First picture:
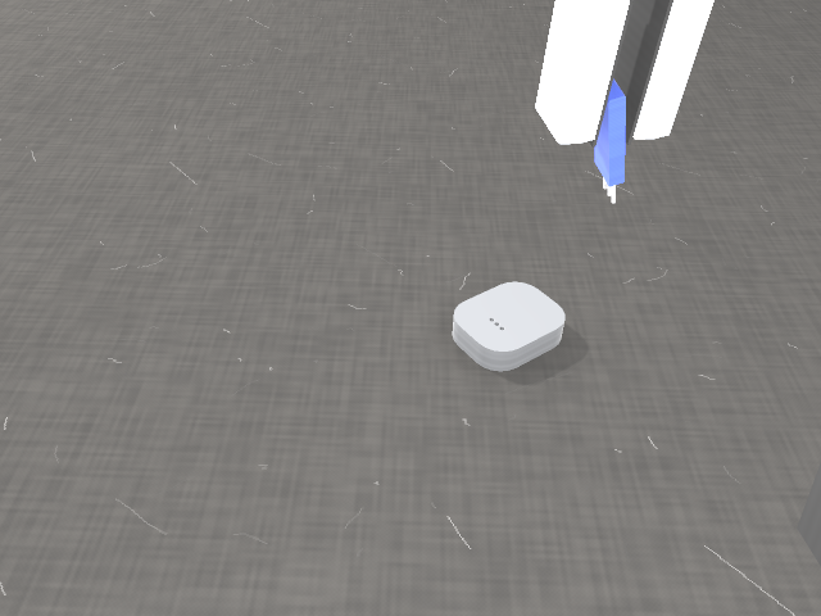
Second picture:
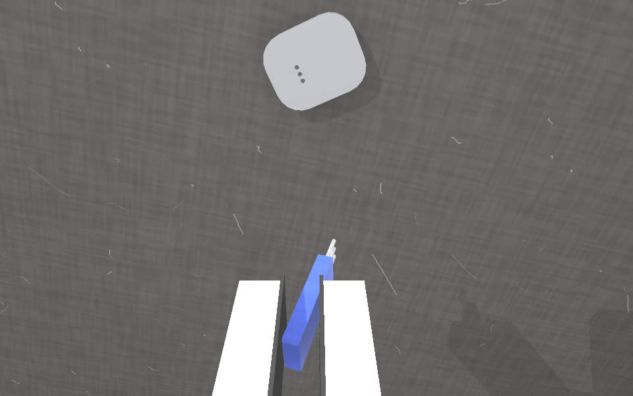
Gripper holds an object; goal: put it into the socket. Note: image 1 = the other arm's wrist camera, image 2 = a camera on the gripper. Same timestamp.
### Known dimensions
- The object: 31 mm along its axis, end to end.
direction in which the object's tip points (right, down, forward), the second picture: [0.29, -0.57, 0.77]
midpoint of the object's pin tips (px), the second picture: [334, 248]
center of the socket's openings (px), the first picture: [496, 323]
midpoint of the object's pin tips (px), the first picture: [609, 194]
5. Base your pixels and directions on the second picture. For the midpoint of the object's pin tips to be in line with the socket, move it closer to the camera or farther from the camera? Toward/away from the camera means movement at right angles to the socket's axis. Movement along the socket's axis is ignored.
closer
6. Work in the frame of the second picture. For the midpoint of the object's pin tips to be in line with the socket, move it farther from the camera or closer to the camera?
closer
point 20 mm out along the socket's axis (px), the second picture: [295, 85]
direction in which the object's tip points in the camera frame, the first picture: [0.22, 0.58, 0.79]
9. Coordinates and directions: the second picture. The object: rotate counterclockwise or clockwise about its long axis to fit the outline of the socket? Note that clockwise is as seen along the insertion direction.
counterclockwise
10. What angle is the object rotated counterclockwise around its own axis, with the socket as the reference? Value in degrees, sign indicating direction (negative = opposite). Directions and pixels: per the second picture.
-24
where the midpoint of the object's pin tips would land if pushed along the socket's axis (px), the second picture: [332, 156]
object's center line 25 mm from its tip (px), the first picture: [609, 110]
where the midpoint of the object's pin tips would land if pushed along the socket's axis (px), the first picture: [566, 387]
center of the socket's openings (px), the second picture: [299, 74]
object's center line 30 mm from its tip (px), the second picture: [293, 351]
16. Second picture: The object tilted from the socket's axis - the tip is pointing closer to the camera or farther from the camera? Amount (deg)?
closer, 12 deg
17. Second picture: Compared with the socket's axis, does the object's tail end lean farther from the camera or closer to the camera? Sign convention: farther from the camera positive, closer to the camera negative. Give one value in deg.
12
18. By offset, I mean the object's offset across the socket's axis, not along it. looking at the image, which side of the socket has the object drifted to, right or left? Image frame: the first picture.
right
